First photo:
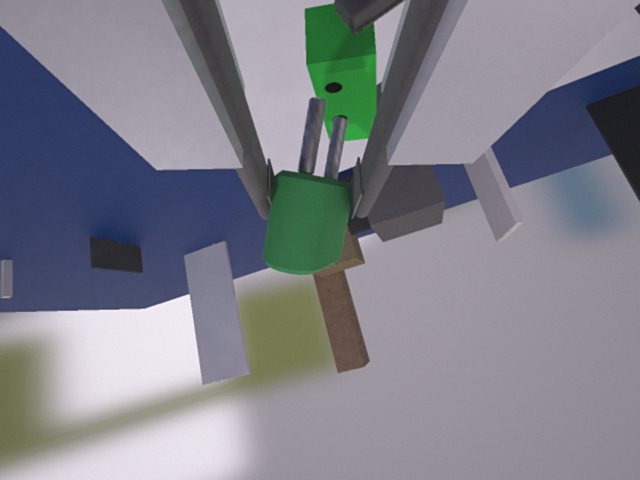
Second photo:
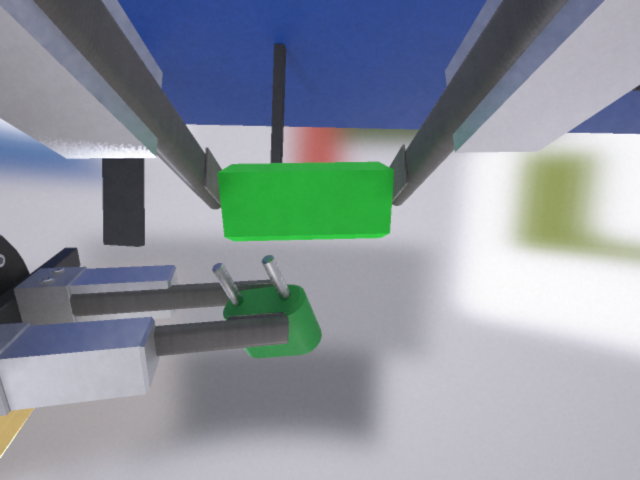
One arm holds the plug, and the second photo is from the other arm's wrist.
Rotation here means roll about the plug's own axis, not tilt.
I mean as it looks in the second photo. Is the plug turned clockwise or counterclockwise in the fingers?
Clockwise
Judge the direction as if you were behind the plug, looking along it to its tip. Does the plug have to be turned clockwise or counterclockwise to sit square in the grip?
Clockwise
